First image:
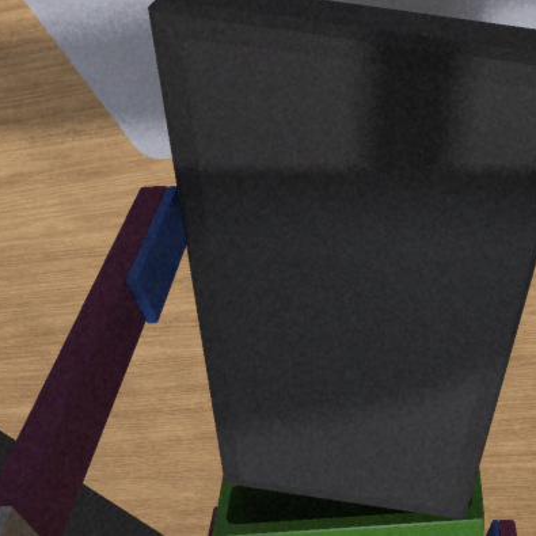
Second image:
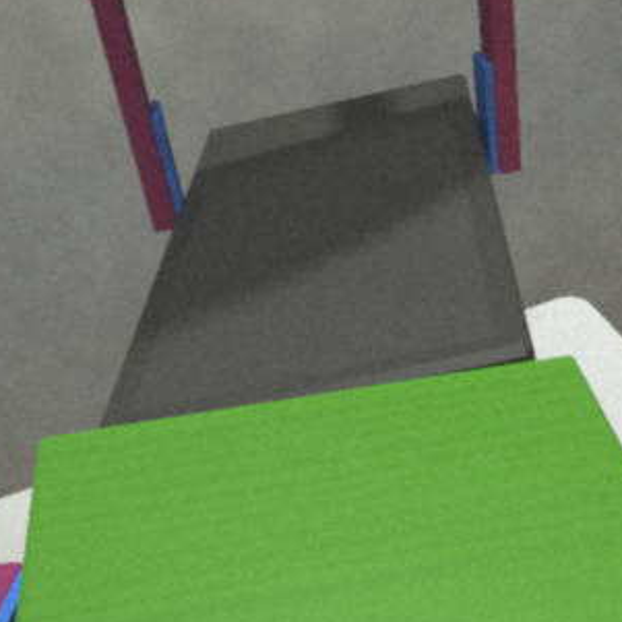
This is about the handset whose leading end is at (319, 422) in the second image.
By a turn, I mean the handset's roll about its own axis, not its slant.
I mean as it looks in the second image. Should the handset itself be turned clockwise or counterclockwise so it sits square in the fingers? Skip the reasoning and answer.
clockwise

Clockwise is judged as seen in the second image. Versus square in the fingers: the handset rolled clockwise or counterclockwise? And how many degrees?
counterclockwise, 7 degrees
